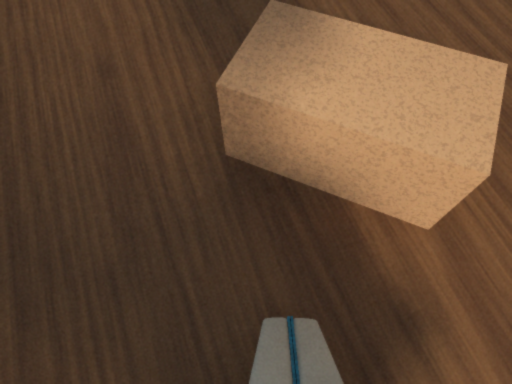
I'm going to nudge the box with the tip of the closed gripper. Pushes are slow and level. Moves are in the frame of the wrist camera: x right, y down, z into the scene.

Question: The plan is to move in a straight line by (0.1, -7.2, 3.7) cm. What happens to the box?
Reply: It slides, and turns clockwise by about 25° (seen from above).

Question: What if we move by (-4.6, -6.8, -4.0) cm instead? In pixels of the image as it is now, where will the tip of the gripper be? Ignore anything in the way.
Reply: (94, 77)

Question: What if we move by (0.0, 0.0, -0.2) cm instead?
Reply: (290, 328)

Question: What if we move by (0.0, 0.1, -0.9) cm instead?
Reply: (292, 340)

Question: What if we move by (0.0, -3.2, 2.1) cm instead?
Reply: (284, 222)
